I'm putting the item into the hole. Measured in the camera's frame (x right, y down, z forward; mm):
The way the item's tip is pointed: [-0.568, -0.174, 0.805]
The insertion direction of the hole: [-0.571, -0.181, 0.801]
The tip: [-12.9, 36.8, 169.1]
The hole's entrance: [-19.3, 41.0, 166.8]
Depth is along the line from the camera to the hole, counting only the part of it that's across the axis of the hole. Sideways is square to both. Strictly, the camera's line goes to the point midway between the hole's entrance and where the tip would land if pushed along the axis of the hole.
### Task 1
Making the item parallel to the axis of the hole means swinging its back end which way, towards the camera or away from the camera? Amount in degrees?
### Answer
0 degrees
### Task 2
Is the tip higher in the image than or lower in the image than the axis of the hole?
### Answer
Higher
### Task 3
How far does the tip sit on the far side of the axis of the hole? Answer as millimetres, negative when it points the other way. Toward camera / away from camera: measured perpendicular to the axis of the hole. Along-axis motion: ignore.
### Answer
2.4
